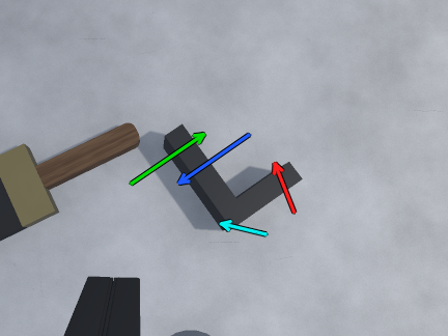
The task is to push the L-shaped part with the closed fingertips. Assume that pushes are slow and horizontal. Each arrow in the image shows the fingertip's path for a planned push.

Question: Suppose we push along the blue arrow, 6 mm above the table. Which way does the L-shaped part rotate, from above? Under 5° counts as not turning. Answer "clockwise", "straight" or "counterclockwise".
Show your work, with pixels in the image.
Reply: The push goes from (248, 134) to (179, 182).
In the image, it goes mostly left.
The center of mass is at (224, 184).
The push's line passes above the center of mass.
Pushing left, above the center of mass, turns it counterclockwise.
Answer: counterclockwise
